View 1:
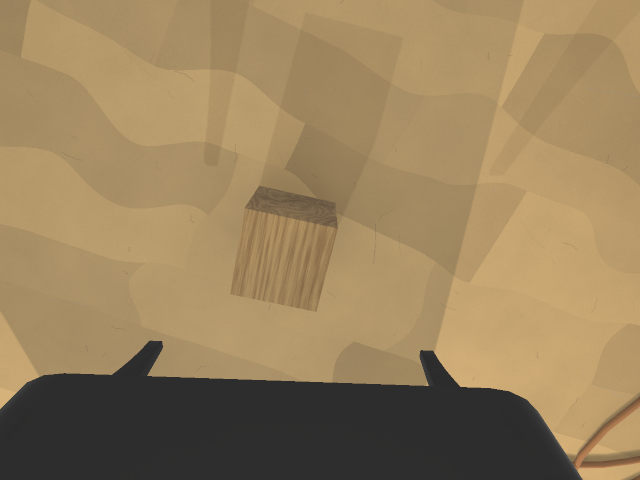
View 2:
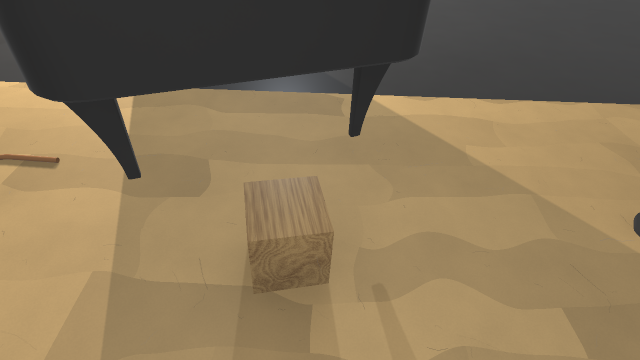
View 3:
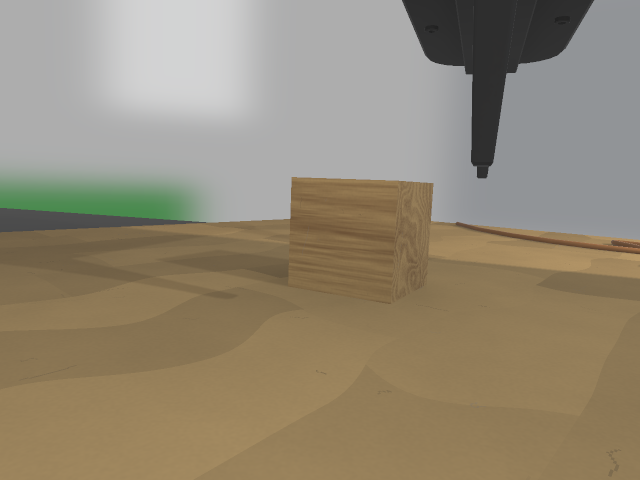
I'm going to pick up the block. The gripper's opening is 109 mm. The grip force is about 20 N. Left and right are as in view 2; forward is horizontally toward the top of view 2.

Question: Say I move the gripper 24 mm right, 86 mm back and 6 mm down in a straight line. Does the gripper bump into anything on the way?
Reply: No
